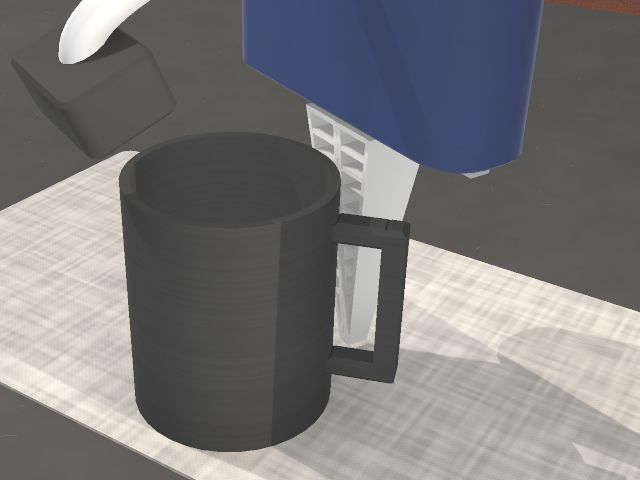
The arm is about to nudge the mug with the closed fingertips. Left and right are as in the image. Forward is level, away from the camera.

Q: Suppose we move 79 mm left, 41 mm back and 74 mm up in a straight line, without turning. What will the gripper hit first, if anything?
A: The mug
